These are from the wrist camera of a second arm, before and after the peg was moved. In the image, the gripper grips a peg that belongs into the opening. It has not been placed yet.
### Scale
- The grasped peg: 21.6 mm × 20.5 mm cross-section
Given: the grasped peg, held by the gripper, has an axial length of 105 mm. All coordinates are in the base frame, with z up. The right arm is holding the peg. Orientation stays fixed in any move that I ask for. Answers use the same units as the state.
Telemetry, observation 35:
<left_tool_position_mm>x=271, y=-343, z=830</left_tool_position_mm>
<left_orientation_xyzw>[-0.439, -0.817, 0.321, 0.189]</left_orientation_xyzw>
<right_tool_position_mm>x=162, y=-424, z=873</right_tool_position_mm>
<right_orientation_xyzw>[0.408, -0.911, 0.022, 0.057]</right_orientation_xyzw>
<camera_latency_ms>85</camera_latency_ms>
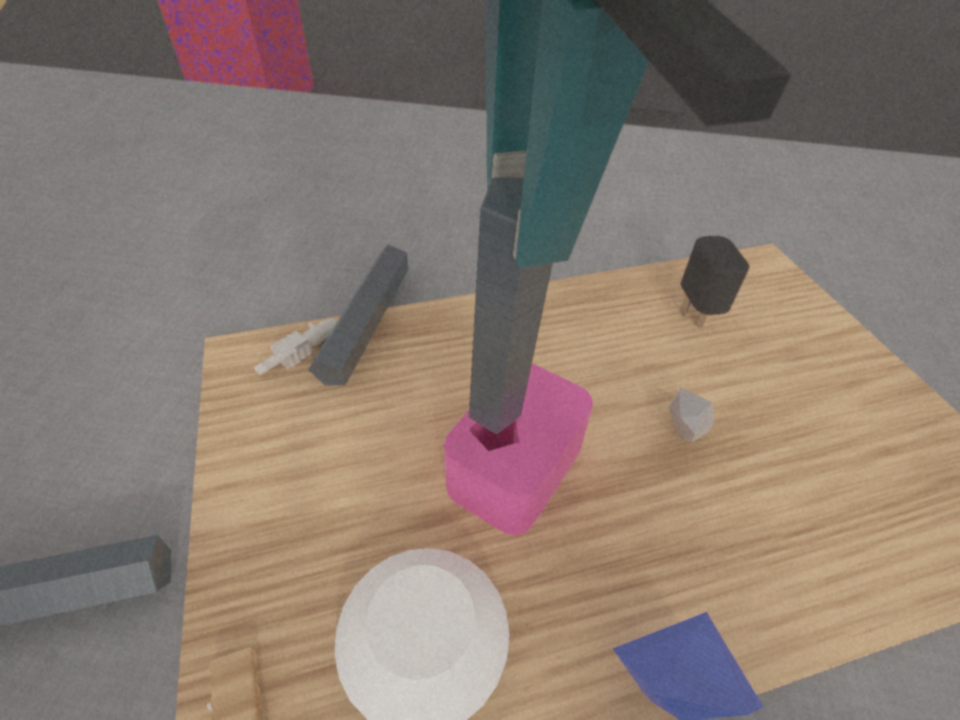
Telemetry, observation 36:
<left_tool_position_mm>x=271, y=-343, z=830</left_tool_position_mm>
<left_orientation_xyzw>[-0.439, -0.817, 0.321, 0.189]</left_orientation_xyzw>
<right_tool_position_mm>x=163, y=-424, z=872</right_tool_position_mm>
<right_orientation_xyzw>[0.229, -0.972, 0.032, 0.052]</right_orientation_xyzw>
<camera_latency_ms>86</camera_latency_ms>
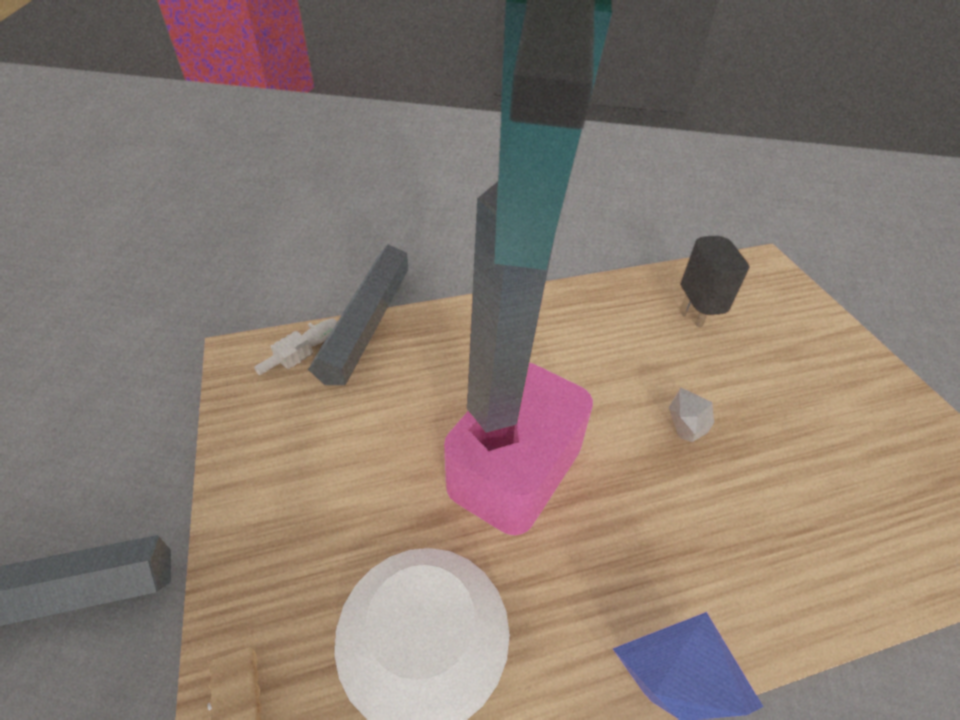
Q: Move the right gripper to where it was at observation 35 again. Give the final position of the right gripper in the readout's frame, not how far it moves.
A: x=162, y=-424, z=873
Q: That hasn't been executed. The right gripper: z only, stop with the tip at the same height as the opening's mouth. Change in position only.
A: x=0, y=0, z=-15
